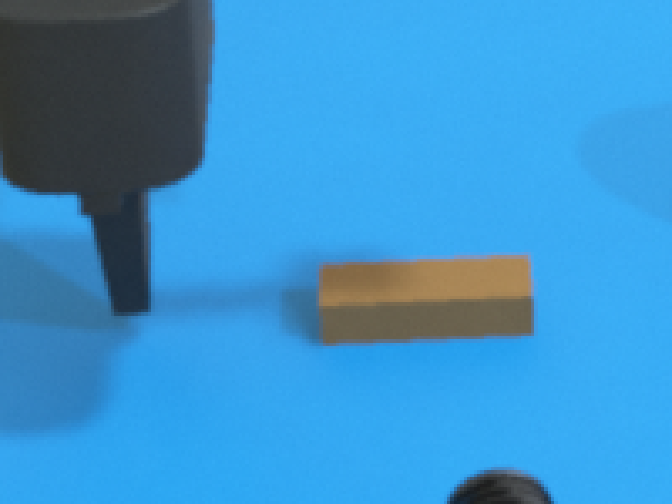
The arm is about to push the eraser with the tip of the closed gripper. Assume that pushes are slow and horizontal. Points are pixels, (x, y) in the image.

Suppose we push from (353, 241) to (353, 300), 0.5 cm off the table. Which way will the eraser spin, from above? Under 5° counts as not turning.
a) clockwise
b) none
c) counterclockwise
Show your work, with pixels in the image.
In the image, it goes mostly down.
The center of mass is at (426, 299). Projected to the push's height, it's at (426, 304).
The push's line passes left of the center of mass.
Pushing down, left of the center of mass, turns it counterclockwise.
Answer: c
